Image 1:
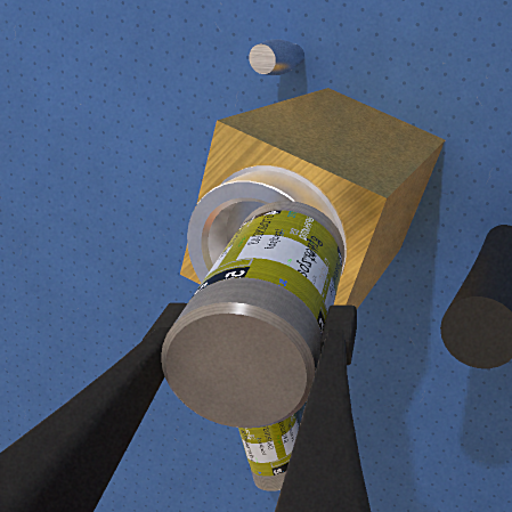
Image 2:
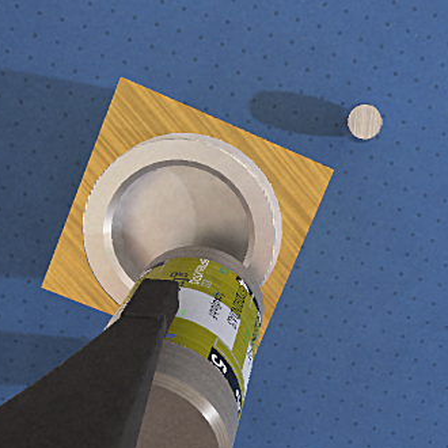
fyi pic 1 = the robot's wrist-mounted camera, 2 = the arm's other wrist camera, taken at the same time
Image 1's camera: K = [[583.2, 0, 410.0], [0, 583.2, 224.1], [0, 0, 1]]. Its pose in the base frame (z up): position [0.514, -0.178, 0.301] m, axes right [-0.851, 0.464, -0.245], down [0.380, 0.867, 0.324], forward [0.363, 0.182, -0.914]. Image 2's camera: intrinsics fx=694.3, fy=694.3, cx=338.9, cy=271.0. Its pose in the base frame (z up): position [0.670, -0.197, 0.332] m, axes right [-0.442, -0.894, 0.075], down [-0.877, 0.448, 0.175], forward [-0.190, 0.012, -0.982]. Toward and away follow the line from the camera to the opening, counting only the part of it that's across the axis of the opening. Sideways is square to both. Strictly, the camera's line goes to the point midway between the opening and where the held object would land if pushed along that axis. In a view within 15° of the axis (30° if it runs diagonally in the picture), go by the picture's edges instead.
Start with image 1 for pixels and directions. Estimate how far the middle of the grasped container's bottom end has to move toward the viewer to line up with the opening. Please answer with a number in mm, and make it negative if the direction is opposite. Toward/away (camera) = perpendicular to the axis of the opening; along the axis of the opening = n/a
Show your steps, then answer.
Leading end at [291, 248], opening at [254, 255]
Gap along the axis ≈ 8.0 mm
Pushed straight in, it lands at [300, 241]
Its miss has a component of 43.8 px toward the viewer
Scale that way ≈ 2.07 px/mm
Offset = 43.8 / 2.07 = 21.2 mm
Answer: -21.2
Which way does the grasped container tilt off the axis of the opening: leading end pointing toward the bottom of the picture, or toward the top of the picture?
Up
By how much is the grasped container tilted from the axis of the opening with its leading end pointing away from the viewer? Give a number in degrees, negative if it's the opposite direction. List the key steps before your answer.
Leading end at [291, 248]
50 mm back along its center line: [260, 320]
If it were straight, that would be at [221, 307]
The difference has a component of 17.6 px toward the viewer
At about 2.58 px/mm, that's 17.6 / 2.58 = 6.8 mm
Its tail end leans asin(6.8 / 50) = 8° that way, so its leading end points away from the viewer
Answer: +8
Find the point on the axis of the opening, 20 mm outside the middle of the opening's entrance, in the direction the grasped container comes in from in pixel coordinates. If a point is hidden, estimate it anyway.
[229, 274]
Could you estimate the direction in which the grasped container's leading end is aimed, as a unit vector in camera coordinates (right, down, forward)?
[0.01, -0.40, 0.92]
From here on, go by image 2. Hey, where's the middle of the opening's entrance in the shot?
[179, 235]
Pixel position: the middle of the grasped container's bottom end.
[200, 302]
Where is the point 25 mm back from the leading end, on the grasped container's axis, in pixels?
[184, 340]
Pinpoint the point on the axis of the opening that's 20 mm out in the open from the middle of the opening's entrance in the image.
[169, 243]
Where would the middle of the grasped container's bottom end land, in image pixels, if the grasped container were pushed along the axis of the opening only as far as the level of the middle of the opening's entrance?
[203, 297]
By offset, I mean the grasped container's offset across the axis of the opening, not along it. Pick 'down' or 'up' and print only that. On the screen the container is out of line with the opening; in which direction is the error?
down
